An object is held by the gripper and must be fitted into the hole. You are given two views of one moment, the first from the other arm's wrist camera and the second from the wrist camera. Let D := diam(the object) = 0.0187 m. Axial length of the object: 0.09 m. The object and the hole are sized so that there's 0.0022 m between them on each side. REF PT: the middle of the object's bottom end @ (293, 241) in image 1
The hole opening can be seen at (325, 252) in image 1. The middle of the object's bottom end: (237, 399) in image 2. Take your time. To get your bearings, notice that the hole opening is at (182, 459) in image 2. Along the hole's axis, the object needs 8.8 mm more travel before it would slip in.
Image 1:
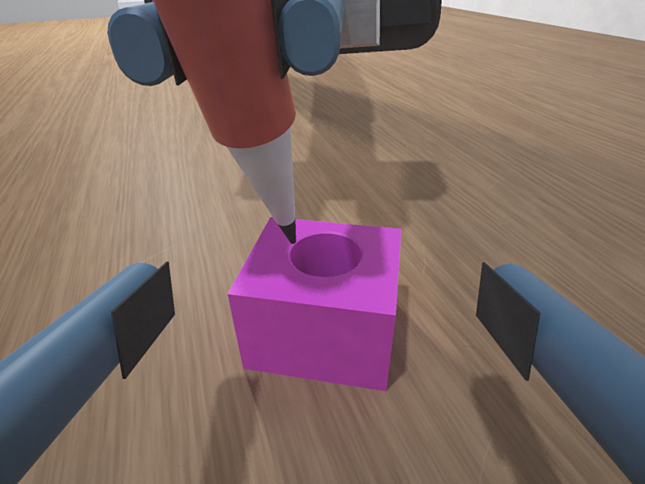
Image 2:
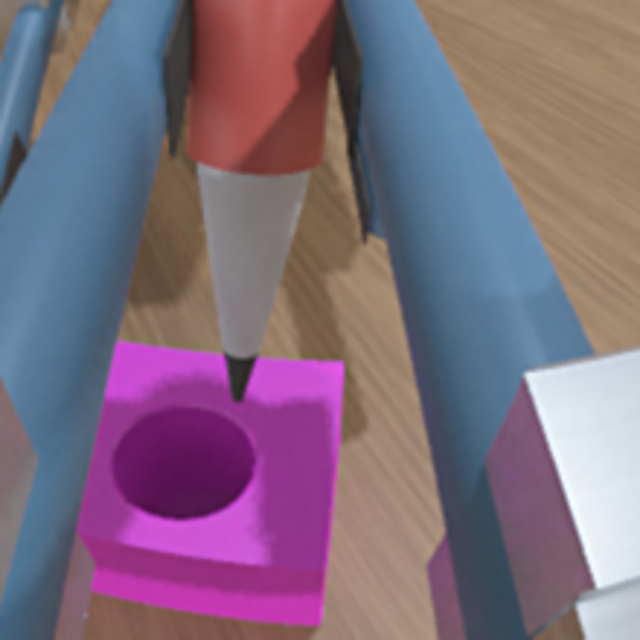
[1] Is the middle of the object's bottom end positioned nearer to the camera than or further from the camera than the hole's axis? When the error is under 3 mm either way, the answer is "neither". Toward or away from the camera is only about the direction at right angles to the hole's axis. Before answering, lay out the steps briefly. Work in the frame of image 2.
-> Image 2: leading end at (237, 399), hole at (182, 459)
Image 1: leading end at (293, 241), hole at (325, 252)
Let g be the gap along the axis, d the offset away from image 2's camera, and s the offset to the right in image 2
s ≈ 10.4 mm
In image 2 it looks 7.6 mm out along the axis: 0.51 g + 0.85 d - 0.07 s = 7.6
In image 1 it looks 3.3 mm out along the axis: 0.8 g - 0.6 d - 0.1 s = 3.3
Solving: g = 8.8 mm, d = 4.5 mm
Final answer: Further
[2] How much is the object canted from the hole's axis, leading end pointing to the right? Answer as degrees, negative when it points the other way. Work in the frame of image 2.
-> -10
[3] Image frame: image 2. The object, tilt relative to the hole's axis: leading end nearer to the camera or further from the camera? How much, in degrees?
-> 15° nearer
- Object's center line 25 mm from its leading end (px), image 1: (272, 180)
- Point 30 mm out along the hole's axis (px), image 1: (324, 166)
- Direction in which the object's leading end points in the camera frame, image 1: [0.15, 0.61, 0.78]
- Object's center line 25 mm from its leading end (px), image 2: (247, 267)
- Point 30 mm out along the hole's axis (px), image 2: (153, 349)
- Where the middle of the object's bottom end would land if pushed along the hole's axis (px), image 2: (241, 427)
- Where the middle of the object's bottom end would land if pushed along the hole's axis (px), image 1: (294, 264)
